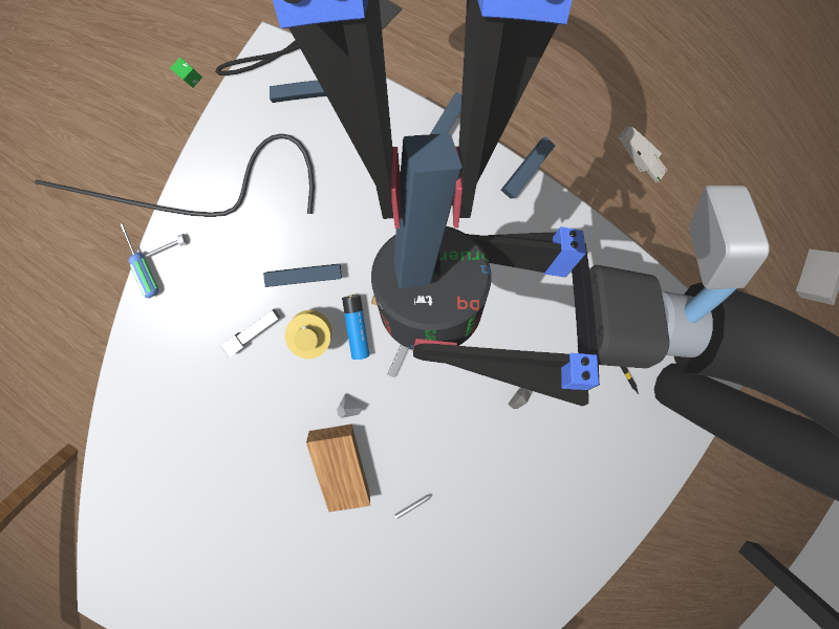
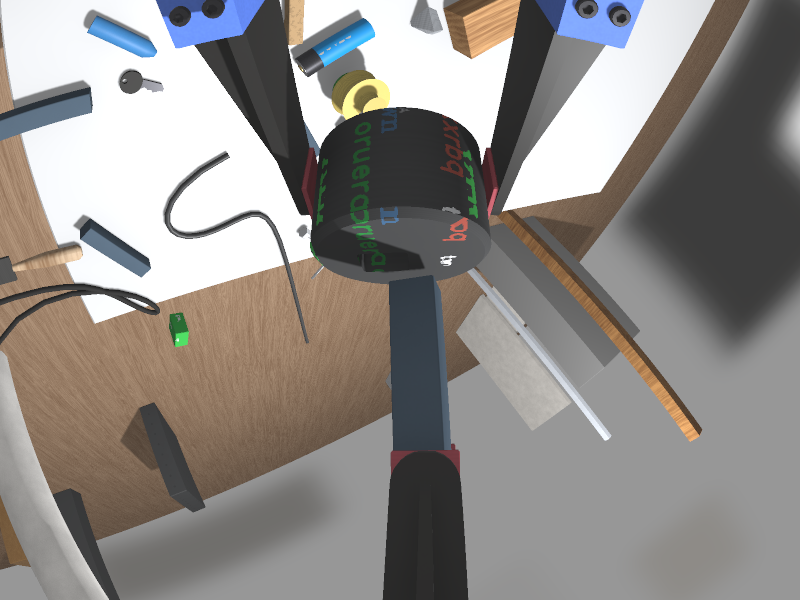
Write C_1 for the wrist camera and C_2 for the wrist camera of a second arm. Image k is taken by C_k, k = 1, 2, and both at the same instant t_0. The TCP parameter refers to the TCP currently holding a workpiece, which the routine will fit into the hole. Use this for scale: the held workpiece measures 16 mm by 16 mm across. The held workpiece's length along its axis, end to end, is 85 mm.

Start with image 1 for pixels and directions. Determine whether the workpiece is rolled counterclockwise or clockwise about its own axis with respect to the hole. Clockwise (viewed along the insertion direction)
Counterclockwise
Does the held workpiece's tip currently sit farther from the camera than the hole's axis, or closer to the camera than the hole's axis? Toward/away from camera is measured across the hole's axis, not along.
Closer
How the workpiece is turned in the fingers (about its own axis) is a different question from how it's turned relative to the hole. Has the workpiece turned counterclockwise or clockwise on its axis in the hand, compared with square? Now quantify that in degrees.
11° counterclockwise
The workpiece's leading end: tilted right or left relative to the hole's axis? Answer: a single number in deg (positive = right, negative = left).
-6
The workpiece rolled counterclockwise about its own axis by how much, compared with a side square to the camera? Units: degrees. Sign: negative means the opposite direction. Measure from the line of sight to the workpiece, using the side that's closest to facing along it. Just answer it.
19
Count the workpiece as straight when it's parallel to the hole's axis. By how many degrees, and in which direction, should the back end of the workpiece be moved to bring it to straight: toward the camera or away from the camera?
2°, away from the camera
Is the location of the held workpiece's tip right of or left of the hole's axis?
Left
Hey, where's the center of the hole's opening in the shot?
(423, 261)
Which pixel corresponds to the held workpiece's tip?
(412, 272)
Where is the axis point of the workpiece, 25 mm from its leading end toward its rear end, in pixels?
(416, 246)
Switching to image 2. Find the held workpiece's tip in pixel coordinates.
(415, 287)
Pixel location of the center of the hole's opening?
(384, 262)
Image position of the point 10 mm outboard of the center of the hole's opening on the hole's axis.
(384, 289)
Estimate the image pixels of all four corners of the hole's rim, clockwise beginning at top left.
(355, 254), (407, 252), (410, 270), (364, 272)
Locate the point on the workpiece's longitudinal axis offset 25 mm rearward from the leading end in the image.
(419, 354)
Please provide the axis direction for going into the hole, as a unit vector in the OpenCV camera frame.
[-0.01, -0.96, 0.28]
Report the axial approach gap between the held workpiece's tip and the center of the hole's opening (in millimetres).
7.8
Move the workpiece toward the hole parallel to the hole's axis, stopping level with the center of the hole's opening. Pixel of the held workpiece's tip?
(415, 267)
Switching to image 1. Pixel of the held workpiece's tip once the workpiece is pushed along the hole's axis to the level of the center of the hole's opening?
(412, 279)
